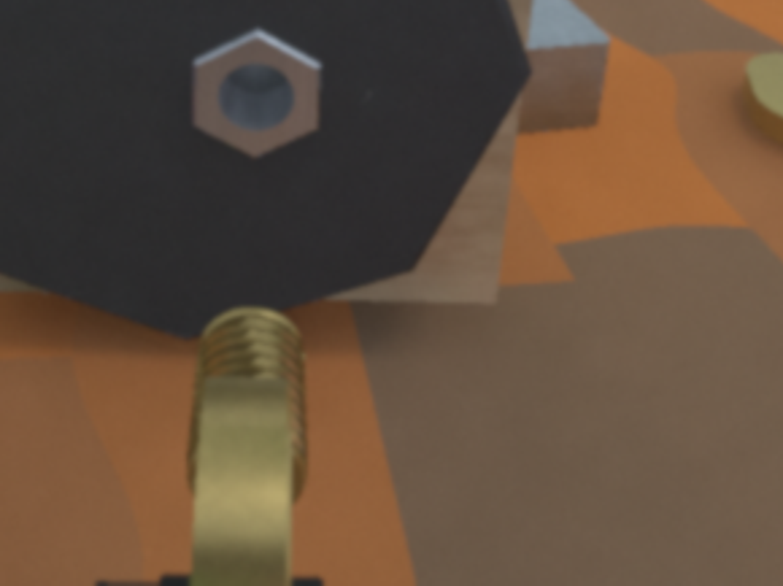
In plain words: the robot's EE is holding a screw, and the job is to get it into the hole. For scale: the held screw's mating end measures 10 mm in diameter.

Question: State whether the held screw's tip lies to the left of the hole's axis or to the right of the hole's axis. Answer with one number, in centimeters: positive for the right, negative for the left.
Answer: 0.06

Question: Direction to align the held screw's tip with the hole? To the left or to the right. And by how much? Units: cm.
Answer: left, 0.06 cm

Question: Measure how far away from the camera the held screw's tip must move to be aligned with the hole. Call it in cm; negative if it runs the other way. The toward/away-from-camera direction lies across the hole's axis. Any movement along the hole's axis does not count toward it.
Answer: 0.17

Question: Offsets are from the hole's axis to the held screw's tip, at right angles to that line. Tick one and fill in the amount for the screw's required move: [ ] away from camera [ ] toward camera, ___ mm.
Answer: Away from camera, 1.7 mm

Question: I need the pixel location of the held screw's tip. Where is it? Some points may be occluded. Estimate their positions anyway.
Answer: [251, 347]

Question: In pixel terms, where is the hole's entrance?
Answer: [256, 97]

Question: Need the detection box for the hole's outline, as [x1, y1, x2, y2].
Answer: [218, 63, 294, 130]

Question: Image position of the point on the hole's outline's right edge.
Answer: [294, 99]

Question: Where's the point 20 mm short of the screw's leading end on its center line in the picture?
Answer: [244, 536]

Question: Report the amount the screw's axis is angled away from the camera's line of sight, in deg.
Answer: 41.8 degrees

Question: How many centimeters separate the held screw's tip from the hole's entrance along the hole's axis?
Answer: 4.88 cm

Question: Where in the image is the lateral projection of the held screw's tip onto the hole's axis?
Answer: [244, 361]

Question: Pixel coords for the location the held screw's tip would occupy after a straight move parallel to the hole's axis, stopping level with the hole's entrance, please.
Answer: [260, 86]
